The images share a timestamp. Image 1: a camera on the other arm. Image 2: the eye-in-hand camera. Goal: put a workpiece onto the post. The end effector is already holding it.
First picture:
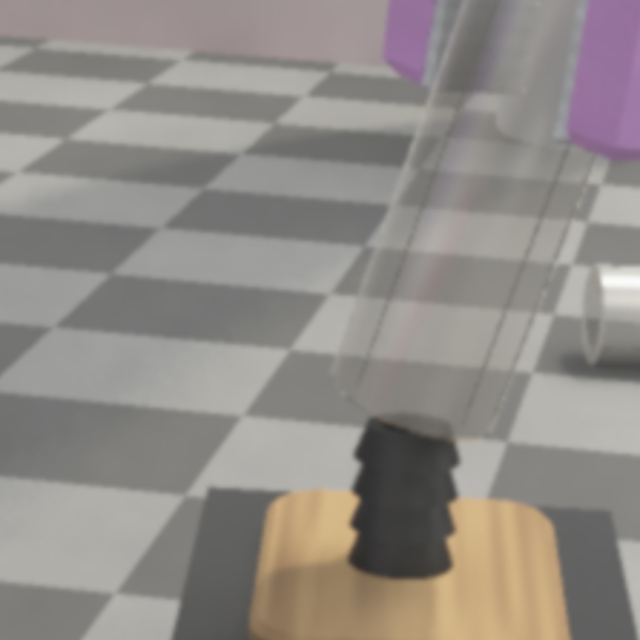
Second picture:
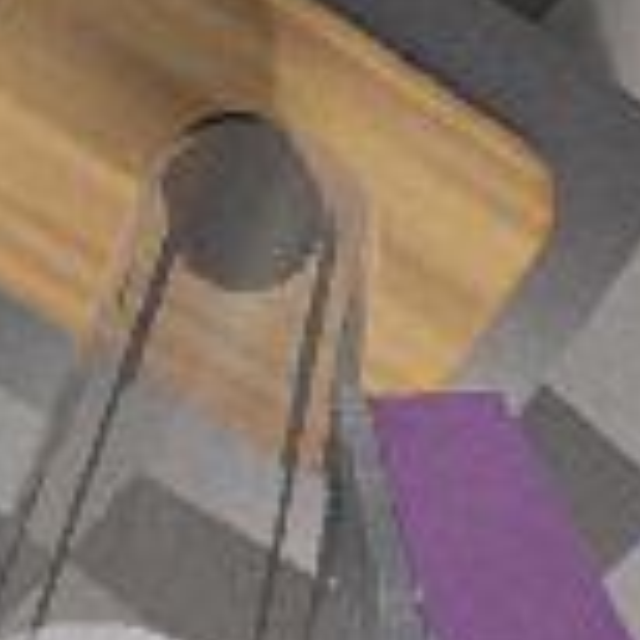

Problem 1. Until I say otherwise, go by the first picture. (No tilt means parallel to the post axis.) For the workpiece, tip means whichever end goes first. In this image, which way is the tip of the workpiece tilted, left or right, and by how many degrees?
Left, 16 degrees

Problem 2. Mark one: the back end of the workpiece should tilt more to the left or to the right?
left
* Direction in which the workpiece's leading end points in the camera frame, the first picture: [-0.32, 0.86, 0.39]
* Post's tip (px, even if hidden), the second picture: (253, 229)
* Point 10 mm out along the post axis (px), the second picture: (271, 271)
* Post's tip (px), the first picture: (409, 424)

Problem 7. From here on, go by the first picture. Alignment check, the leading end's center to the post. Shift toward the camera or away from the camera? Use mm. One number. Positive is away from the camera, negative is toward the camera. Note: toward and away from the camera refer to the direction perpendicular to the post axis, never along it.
0.2

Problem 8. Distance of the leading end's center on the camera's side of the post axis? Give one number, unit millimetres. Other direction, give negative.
0.2
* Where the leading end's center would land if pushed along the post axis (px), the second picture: (250, 228)
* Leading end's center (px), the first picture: (411, 402)
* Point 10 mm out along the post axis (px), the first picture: (416, 315)
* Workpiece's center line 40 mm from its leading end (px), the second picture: (155, 608)

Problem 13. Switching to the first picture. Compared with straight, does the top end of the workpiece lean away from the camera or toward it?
toward

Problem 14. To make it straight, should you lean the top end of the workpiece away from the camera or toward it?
away
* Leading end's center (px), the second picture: (253, 237)
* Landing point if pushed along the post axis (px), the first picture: (409, 425)
